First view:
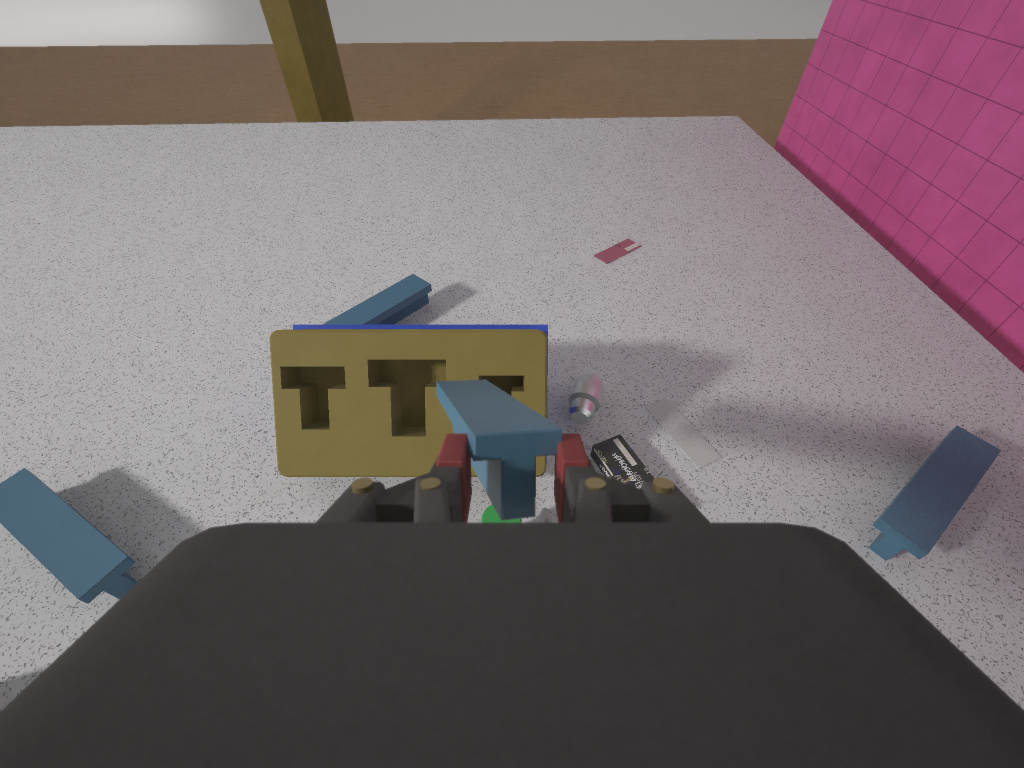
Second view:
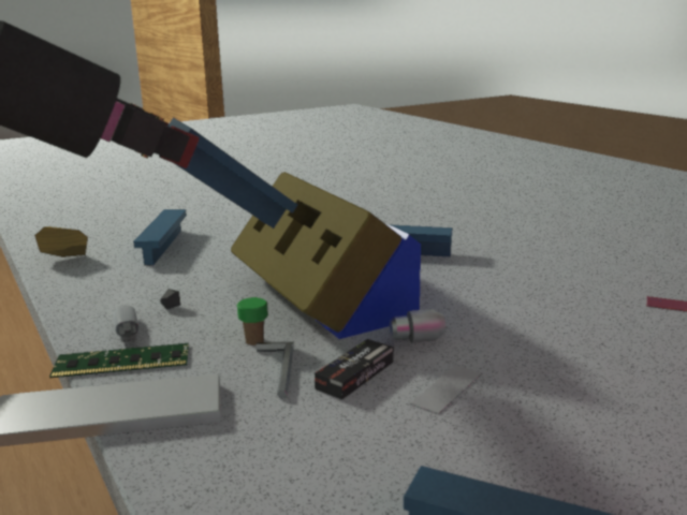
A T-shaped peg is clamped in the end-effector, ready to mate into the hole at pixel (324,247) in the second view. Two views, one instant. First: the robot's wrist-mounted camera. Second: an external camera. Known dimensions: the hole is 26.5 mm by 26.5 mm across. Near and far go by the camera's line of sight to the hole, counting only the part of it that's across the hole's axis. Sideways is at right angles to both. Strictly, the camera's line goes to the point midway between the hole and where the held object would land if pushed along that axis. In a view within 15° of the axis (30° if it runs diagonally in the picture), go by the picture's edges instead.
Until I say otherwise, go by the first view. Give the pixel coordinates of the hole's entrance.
[501, 398]
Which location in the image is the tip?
[461, 404]
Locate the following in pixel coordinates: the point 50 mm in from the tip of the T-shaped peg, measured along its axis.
[479, 427]
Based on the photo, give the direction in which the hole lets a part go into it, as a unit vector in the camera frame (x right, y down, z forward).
[0.00, -0.12, 0.99]
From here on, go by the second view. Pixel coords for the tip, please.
[279, 212]
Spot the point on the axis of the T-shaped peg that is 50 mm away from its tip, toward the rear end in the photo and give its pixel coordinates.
[234, 182]
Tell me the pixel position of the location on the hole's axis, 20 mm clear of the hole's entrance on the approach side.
[305, 234]
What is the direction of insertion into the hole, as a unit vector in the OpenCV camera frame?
[0.68, 0.47, 0.56]
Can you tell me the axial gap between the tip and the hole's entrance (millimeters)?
37.4 mm
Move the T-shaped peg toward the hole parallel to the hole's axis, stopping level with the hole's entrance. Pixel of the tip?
[315, 237]
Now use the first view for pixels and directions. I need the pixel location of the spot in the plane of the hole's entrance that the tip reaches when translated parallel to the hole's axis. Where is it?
[468, 393]
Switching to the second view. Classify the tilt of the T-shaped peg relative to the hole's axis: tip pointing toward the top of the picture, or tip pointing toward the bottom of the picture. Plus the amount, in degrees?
0 deg
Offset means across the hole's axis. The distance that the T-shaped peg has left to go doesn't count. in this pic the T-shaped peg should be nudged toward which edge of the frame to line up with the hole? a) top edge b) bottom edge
b
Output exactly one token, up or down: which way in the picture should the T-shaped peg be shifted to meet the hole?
down
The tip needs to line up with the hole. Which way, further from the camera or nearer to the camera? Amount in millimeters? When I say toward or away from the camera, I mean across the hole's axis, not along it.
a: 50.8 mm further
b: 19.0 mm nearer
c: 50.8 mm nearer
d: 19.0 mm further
b
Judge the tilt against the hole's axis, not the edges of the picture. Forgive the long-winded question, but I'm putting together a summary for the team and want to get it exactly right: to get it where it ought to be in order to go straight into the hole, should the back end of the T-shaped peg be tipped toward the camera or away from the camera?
Away
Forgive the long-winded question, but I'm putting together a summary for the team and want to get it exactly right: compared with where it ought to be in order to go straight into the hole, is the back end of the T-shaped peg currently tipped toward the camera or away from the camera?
Toward
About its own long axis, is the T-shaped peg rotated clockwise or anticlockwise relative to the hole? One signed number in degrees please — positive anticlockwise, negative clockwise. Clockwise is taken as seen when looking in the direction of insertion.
0
